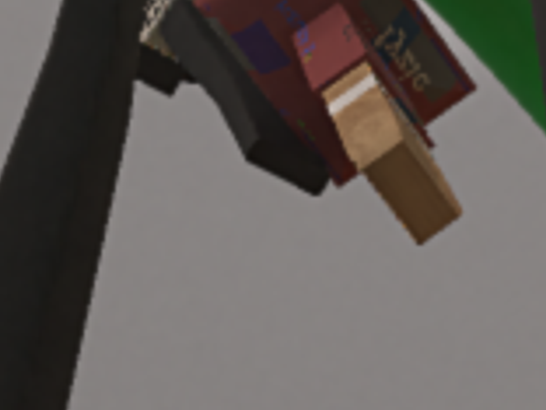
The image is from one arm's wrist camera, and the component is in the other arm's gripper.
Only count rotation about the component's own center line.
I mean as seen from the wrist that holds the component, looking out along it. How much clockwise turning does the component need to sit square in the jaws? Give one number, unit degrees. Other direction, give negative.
22

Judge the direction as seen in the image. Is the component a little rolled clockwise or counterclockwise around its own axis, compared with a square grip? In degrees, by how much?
22° clockwise
